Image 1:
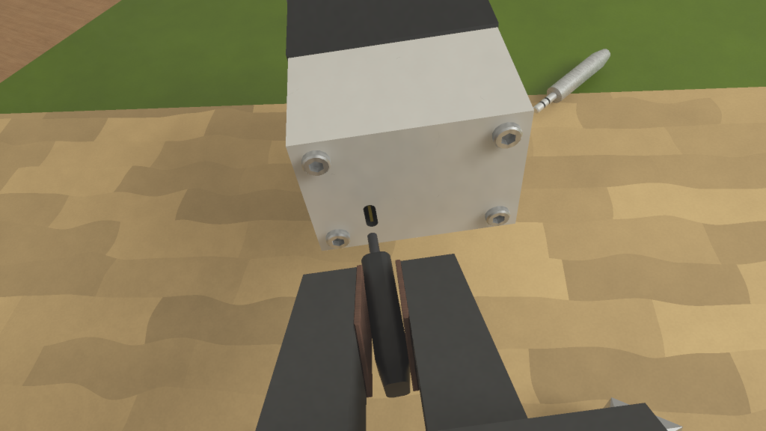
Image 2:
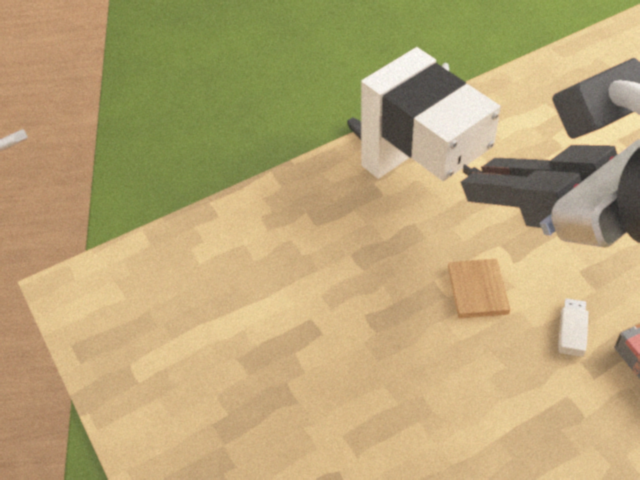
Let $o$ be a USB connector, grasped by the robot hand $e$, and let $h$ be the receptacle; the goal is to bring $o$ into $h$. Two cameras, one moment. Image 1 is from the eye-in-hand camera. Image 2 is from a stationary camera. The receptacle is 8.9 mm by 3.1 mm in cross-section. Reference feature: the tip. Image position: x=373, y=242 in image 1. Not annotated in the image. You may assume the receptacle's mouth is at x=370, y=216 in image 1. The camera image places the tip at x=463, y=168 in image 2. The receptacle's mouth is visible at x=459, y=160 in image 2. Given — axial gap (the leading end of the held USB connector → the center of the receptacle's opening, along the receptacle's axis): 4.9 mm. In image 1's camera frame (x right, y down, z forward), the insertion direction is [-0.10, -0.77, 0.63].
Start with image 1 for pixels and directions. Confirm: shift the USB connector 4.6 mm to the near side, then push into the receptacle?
No. Swing the USB connector's back end 2° left and 2° to the far side, pivoting on its tip. Then make that move, and guide it straight in.
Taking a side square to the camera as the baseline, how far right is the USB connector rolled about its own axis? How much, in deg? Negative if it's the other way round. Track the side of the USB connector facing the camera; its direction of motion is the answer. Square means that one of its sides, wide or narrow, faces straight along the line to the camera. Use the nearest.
-1
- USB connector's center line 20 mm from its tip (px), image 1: x=384, y=309
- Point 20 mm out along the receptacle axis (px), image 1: x=378, y=282
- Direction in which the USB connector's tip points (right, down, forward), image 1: [-0.14, -0.74, 0.65]
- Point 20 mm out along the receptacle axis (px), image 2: x=480, y=174
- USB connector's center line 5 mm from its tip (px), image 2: x=468, y=171
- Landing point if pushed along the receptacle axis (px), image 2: x=458, y=164
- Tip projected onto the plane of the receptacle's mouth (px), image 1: x=371, y=226
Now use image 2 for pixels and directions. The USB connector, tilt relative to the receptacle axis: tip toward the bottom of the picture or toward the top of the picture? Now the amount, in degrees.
3° down
